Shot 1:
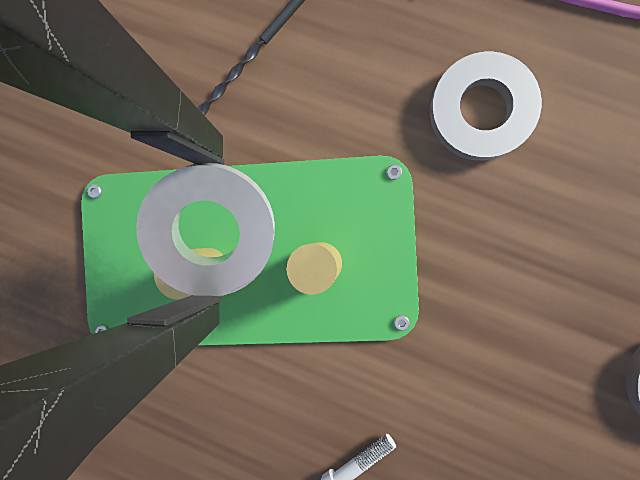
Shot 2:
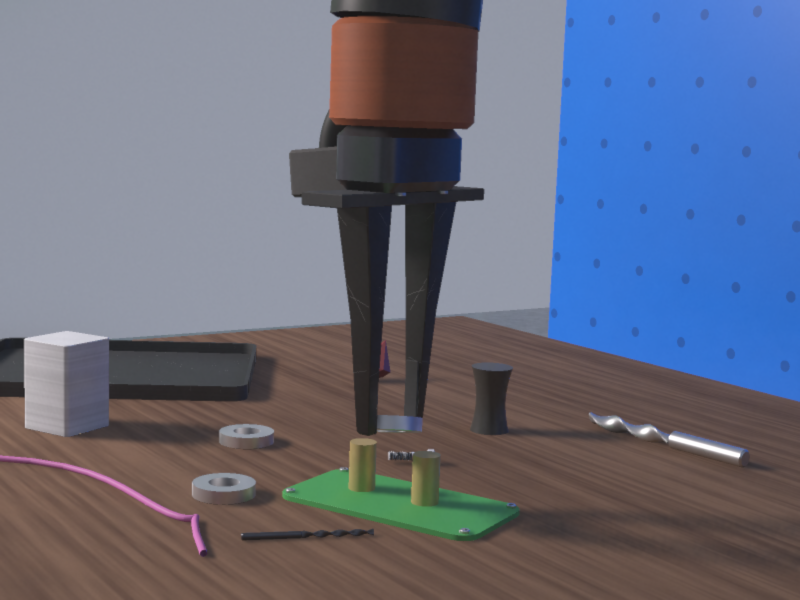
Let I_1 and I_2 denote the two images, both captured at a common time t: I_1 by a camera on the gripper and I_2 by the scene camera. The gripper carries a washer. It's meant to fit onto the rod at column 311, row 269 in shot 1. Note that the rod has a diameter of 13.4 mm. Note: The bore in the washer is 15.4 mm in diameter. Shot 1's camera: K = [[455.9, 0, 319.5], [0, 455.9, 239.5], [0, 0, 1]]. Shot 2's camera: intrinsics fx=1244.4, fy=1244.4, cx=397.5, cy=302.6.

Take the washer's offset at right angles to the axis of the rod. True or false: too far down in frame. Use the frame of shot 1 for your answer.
False
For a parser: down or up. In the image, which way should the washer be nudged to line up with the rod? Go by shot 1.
down
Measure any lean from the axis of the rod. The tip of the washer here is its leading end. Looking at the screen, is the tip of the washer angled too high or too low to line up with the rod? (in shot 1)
Too high
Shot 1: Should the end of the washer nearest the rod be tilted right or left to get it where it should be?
right
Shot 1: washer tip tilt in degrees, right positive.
-9.6
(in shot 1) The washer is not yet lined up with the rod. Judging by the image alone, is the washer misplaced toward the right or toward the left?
Toward the left
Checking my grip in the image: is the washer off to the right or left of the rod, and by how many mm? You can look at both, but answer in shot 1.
Left, 23.3 mm
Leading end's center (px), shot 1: [210, 226]
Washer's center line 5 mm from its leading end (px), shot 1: [207, 231]
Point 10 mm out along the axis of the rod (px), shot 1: [306, 272]
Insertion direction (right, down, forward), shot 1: [0.10, -0.01, 0.99]
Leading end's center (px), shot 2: [389, 431]
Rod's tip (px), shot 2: [363, 441]
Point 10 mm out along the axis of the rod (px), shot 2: [364, 422]
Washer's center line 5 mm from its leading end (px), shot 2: [390, 420]
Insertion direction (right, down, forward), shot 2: [-0.04, 0.99, 0.15]
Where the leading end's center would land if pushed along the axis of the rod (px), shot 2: [388, 454]
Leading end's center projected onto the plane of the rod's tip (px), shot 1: [225, 227]
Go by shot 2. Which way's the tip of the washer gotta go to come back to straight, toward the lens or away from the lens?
Away
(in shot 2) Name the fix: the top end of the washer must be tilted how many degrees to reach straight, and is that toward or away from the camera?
17.1 degrees toward the camera
